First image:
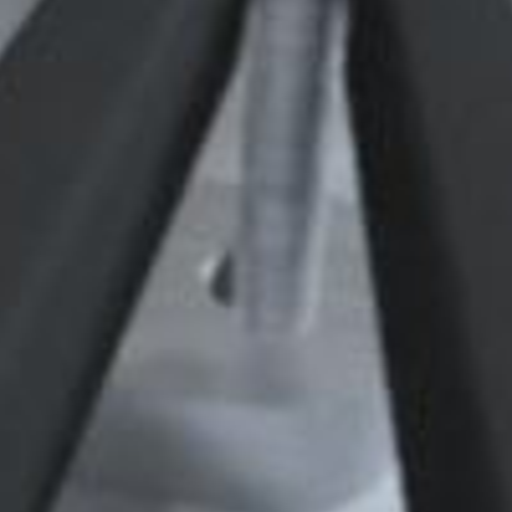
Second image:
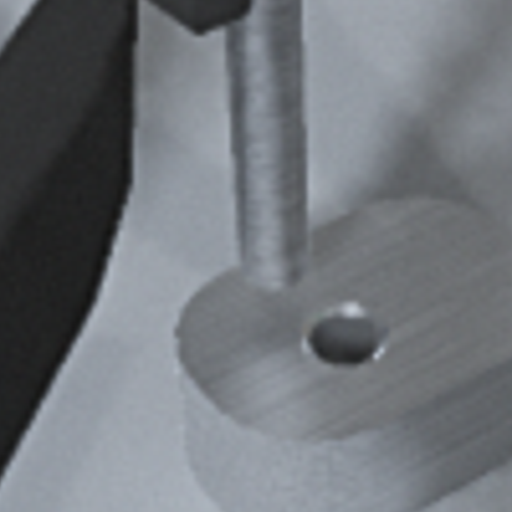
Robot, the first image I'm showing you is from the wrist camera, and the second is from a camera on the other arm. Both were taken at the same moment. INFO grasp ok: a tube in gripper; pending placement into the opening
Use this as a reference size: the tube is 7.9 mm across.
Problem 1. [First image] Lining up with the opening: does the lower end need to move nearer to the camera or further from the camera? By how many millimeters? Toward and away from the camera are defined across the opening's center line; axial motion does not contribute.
9.2 mm further

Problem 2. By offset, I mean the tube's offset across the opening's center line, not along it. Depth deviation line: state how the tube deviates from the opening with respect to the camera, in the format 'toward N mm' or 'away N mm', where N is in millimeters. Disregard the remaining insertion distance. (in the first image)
toward 9.2 mm

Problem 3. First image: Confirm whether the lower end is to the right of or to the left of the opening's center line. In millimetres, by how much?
2.5 mm right

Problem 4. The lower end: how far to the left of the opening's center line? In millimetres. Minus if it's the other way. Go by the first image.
-2.5

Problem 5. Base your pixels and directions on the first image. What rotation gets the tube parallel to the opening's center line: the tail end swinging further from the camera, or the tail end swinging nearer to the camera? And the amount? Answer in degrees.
0°
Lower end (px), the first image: [273, 309]
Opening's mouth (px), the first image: [250, 277]
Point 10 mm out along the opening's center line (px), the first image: [255, 206]
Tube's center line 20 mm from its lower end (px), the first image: [286, 154]
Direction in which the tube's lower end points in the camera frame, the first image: [-0.08, 0.80, 0.60]
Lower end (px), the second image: [274, 264]
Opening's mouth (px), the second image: [344, 335]
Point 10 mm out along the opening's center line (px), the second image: [343, 267]
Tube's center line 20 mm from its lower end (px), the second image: [267, 122]
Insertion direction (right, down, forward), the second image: [0.01, 0.76, 0.65]
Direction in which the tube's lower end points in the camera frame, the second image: [0.01, 0.76, 0.65]
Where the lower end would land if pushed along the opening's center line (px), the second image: [275, 300]
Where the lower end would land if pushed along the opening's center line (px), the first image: [270, 348]

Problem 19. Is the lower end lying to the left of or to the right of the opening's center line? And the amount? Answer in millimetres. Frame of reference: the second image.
7.5 mm left

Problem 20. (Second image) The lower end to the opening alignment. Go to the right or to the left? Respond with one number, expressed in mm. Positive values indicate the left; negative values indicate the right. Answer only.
-7.5
